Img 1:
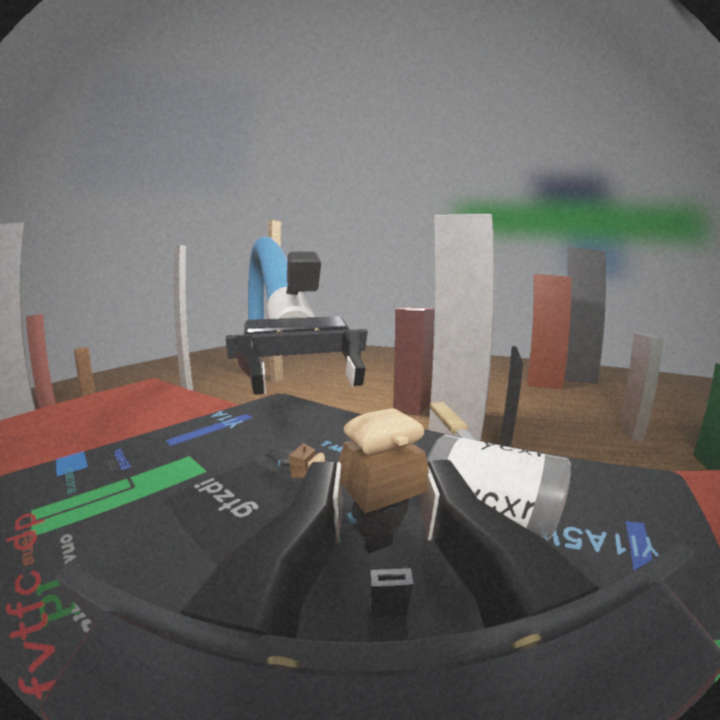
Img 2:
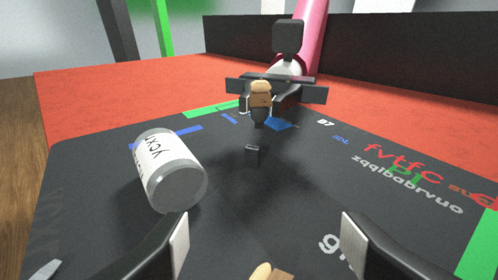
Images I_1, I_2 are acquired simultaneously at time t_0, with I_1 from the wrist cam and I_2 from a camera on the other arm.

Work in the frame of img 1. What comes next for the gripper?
Turn the held insert 26° clockwise, as seen from its top. Move the held insert 5.6 mm to the right and 4.5 mm further from the camera. Then guide it straight in.

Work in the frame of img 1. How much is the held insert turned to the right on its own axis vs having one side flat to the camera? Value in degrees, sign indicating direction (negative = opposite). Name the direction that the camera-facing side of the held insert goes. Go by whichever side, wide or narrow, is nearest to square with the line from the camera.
32

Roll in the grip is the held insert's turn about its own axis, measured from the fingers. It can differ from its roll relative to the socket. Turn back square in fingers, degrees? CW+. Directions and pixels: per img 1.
+26°

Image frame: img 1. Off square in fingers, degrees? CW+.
-26°
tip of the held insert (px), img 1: [379, 547]
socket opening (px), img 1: [391, 577]
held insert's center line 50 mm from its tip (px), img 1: [384, 418]
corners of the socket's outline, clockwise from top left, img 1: [378, 575], [403, 574], [404, 578], [379, 579]
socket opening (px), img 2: [252, 147]
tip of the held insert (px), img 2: [259, 128]
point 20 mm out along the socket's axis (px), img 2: [252, 131]
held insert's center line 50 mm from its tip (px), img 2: [260, 82]
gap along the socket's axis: 23.4 mm
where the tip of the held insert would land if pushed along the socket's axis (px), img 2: [258, 146]
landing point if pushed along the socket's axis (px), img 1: [376, 584]
